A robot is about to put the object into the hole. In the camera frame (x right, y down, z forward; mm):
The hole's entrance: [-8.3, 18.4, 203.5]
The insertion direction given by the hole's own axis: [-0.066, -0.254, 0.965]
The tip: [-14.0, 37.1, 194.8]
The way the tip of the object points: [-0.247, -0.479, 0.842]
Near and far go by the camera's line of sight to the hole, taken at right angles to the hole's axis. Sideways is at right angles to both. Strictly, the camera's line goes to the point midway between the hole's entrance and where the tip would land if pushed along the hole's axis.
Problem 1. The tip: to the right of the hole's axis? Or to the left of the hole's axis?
Left
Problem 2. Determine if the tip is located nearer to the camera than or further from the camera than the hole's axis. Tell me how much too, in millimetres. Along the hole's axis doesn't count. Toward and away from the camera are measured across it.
15.7 mm further
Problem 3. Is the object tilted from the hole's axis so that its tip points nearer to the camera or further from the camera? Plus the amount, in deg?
15 degrees nearer
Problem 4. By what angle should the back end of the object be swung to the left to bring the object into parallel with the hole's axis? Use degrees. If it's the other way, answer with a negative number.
+10
